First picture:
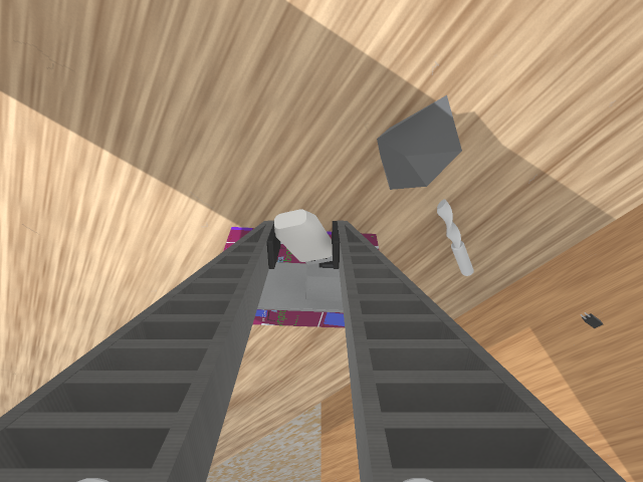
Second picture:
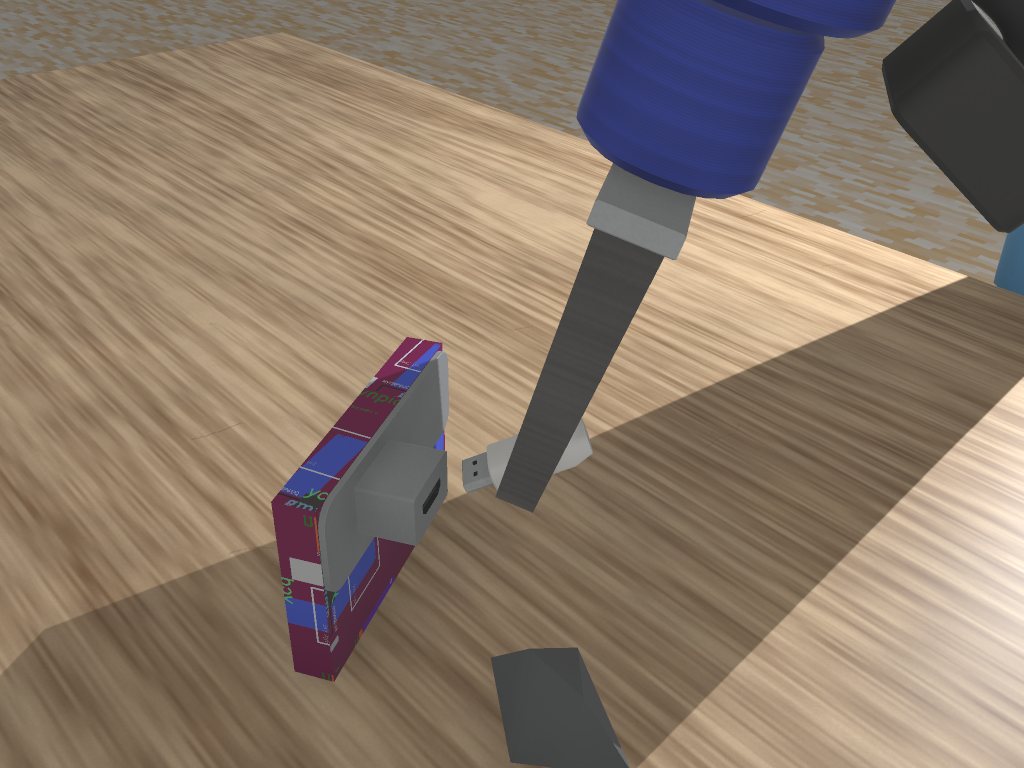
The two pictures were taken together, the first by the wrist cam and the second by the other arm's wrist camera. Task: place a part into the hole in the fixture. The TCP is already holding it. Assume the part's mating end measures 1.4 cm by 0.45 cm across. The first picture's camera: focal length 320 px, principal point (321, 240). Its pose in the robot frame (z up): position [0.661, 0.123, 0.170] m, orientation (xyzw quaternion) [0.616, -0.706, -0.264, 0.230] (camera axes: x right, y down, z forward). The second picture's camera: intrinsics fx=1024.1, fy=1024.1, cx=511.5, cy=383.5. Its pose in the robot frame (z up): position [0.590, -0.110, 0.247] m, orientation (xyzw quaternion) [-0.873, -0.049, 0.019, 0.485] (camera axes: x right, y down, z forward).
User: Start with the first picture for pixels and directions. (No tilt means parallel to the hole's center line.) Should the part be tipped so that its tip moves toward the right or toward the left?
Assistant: Its tip should move toward the left.
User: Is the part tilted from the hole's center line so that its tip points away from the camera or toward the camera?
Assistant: Away
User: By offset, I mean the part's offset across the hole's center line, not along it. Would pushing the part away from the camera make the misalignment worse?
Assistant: No
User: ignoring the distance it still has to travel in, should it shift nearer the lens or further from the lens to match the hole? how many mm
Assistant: further from the lens, 5.1 mm
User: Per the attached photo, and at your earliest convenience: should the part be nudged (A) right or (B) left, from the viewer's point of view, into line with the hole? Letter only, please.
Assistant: A
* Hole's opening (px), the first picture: (333, 264)
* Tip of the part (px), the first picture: (321, 258)
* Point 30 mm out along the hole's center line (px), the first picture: (338, 218)
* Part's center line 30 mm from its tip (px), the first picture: (299, 230)
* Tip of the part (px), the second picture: (464, 478)
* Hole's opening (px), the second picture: (431, 497)
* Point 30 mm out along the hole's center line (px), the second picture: (526, 517)
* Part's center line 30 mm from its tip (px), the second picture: (557, 446)
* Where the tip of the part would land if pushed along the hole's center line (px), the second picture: (439, 473)
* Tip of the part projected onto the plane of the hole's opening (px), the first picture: (320, 270)
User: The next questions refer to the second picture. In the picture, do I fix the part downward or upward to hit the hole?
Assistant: Fix it downward in the picture.
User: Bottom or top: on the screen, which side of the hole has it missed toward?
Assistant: top
